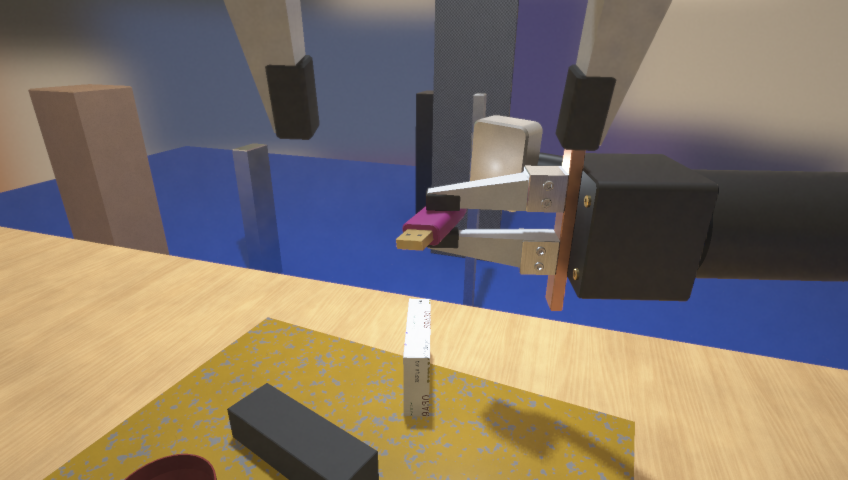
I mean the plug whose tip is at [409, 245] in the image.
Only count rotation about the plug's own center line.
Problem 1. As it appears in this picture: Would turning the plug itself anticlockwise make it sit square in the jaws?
no
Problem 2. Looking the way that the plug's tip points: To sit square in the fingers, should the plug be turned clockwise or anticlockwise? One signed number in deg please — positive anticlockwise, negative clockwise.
+6.1
